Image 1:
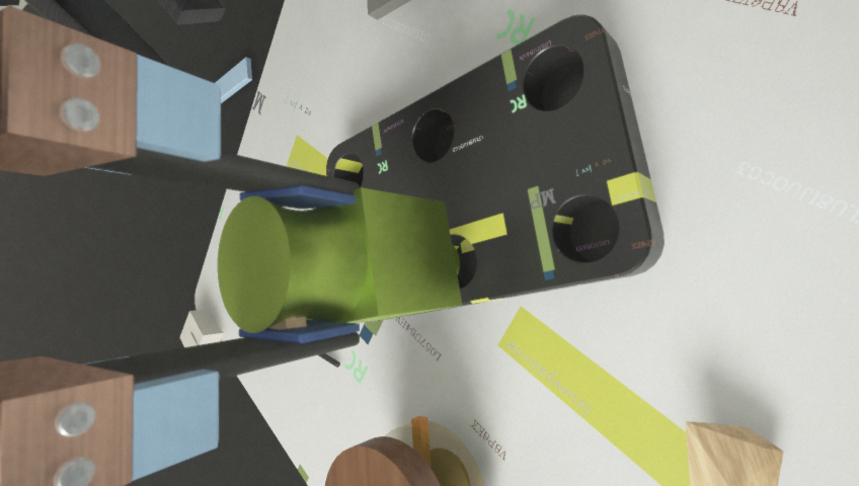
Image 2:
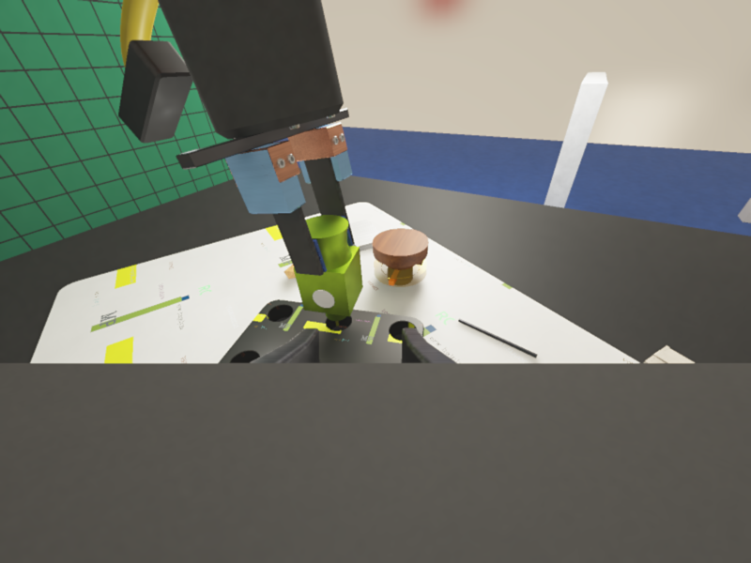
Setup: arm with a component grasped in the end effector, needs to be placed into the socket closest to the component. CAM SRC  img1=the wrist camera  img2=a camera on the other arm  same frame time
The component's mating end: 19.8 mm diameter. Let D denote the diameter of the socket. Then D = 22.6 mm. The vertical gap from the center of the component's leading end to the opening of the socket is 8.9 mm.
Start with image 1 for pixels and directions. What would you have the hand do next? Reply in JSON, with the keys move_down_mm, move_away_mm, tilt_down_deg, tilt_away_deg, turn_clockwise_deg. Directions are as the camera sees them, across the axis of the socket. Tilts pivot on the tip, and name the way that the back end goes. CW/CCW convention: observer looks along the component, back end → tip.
{"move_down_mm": -0.6, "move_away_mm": 0.3, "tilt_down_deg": 0, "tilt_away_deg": 0, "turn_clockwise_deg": 0}
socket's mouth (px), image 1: (453, 261)
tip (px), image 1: (440, 263)
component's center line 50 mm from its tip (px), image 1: (342, 263)
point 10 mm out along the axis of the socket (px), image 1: (438, 261)
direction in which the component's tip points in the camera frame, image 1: [0.62, 0.02, 0.78]
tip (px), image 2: (337, 313)
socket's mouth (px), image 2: (338, 321)
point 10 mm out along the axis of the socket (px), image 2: (337, 312)
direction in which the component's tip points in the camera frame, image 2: [0.04, 0.80, 0.60]
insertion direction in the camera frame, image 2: [0.04, 0.80, 0.60]
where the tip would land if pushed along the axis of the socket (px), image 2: (338, 320)
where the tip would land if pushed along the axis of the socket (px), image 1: (453, 263)
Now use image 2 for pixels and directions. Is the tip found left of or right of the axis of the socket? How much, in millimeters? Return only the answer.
right, 0.2 mm
